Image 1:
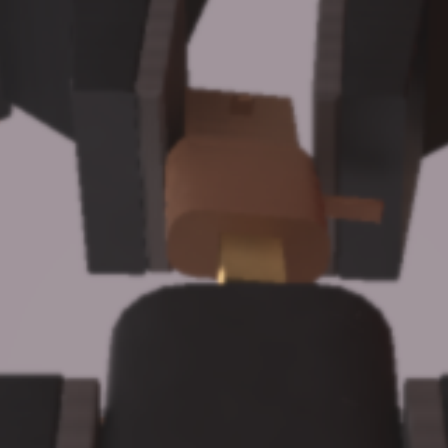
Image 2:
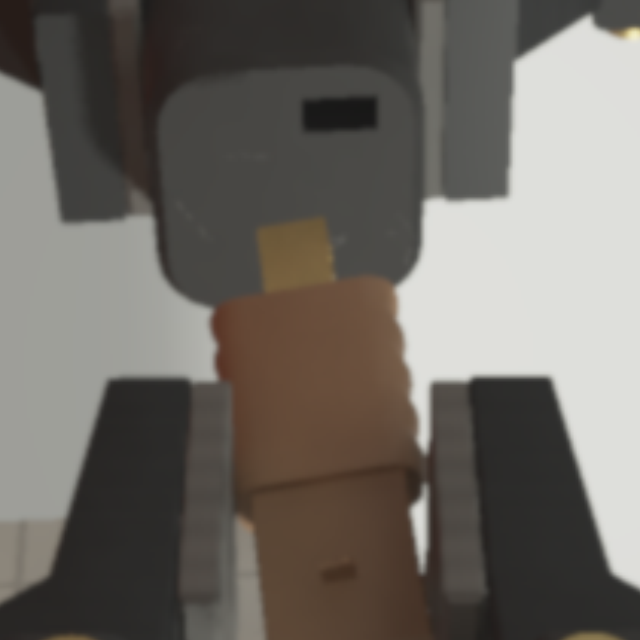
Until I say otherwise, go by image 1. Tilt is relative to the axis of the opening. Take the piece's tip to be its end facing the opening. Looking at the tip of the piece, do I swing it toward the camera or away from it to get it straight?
Away
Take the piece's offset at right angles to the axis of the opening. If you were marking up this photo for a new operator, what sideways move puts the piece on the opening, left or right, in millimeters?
Left, 4.1 mm
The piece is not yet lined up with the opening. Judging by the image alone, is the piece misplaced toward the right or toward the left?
Toward the right
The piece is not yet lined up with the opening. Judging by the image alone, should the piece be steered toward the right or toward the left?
Toward the left
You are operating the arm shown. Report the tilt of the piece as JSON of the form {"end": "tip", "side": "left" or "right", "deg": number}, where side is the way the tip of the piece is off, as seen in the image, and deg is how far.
{"end": "tip", "side": "right", "deg": 2}
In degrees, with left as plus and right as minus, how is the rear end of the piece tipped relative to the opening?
+2°
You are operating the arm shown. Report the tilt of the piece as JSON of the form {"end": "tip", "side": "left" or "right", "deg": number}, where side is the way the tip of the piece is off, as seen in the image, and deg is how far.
{"end": "tip", "side": "right", "deg": 2}
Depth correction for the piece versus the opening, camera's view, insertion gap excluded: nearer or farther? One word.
nearer
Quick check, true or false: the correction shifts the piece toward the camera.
True
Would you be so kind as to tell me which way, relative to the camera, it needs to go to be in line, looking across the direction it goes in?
Toward the camera
